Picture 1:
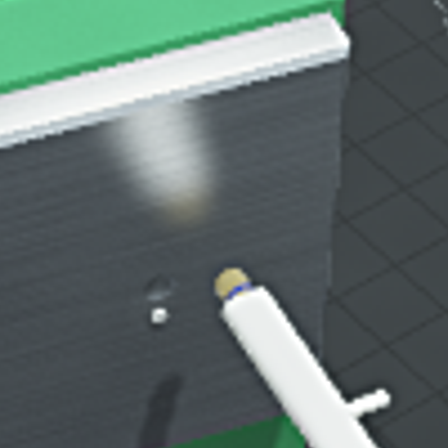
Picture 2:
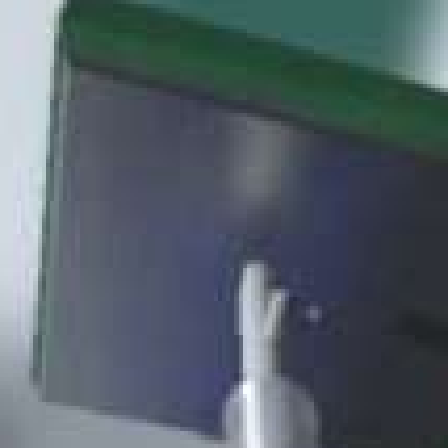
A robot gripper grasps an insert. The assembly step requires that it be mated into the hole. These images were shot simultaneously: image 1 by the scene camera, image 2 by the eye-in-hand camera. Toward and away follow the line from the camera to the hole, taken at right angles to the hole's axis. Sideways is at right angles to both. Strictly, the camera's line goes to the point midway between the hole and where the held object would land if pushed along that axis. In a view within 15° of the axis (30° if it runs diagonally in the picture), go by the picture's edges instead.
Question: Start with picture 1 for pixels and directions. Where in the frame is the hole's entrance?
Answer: x=159, y=287
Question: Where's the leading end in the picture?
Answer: x=228, y=280
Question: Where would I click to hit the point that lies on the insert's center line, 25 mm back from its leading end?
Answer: x=323, y=418
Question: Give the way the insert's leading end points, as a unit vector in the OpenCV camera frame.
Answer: [-0.43, -0.70, 0.57]
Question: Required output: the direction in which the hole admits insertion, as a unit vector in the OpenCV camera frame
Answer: [-0.35, -0.70, 0.62]
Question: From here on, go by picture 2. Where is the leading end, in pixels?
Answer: x=256, y=274
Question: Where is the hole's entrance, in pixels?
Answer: x=280, y=305
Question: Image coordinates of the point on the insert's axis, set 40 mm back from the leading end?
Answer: x=270, y=429
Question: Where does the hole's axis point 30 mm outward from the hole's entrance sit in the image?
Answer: x=280, y=426
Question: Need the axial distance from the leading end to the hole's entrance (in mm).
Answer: 6 mm
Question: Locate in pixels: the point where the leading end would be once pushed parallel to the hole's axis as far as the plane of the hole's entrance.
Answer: x=257, y=253
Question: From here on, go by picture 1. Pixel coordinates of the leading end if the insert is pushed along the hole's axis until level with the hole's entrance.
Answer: x=209, y=247
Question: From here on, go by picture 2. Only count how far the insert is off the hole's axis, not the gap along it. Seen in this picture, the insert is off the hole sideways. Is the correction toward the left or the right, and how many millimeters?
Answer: Toward the right, 3 mm
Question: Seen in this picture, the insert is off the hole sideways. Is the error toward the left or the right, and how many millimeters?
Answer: Toward the left, 3 mm
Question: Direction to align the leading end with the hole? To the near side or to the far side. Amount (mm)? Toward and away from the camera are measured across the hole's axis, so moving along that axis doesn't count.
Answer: far side, 8 mm
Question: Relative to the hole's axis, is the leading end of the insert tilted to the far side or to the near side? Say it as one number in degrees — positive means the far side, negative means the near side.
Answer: 4
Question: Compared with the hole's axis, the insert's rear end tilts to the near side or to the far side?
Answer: near side
